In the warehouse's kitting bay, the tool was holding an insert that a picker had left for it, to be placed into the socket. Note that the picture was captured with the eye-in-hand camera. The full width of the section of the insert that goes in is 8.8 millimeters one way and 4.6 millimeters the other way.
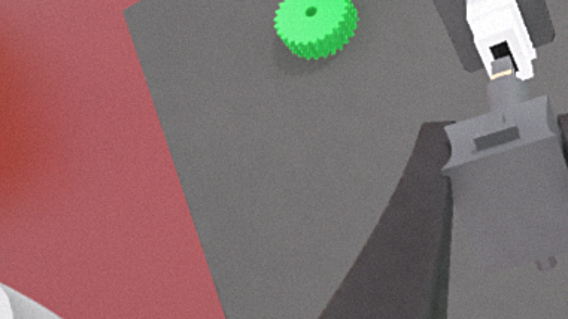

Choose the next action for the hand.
Twist the insert 4 degrees counterclockwise, as seen from its rear end. Then push it straight in.
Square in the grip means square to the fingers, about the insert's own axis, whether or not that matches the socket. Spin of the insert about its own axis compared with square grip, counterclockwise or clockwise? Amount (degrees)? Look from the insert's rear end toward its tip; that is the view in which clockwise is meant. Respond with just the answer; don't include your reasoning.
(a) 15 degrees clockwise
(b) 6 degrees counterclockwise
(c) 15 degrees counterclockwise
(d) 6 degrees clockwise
c
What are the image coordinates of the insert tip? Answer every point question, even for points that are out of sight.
(505, 74)
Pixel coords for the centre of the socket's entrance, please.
(504, 59)
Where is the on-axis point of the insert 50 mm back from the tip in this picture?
(516, 183)
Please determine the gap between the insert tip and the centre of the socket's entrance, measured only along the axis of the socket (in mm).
9.8 mm
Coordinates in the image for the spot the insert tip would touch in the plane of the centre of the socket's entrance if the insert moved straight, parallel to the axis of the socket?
(504, 59)
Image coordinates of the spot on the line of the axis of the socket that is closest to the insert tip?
(505, 74)
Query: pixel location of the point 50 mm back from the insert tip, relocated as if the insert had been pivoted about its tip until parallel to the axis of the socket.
(516, 183)
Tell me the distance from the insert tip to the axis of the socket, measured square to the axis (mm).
0.0 mm
